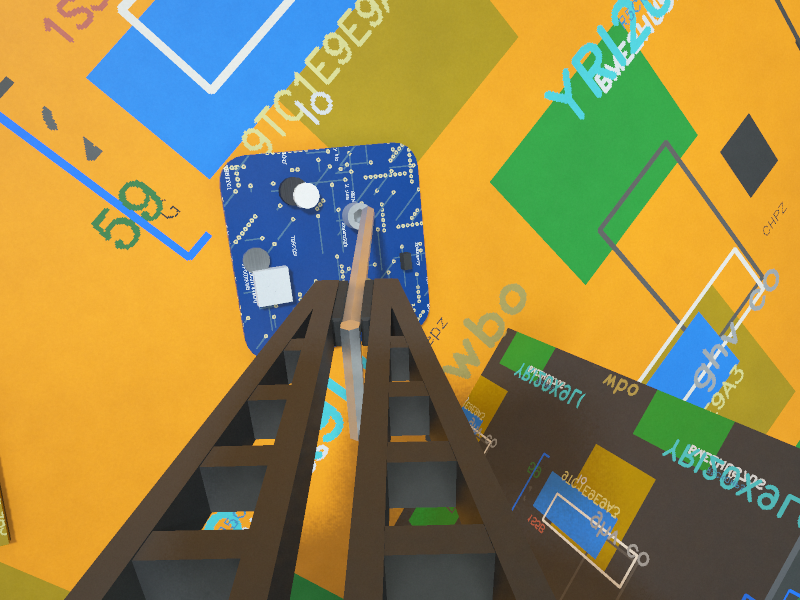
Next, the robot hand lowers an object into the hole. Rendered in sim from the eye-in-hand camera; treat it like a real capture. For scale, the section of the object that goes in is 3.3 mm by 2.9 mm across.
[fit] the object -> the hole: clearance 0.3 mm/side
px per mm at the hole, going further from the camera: 3.7
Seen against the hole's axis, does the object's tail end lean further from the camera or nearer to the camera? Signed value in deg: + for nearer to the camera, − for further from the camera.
19
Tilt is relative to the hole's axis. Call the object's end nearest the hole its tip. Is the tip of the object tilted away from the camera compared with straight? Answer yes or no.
yes
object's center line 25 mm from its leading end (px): [362, 252]
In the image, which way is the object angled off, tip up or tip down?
Tip up
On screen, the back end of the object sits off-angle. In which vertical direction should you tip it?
Up
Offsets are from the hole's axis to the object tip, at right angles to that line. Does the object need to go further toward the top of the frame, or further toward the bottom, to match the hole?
Further toward the bottom
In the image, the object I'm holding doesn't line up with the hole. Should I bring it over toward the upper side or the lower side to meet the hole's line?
lower
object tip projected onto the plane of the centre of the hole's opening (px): [357, 210]
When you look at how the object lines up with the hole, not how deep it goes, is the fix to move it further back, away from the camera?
Yes
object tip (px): [368, 212]
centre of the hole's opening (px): [360, 216]
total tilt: 27 degrees
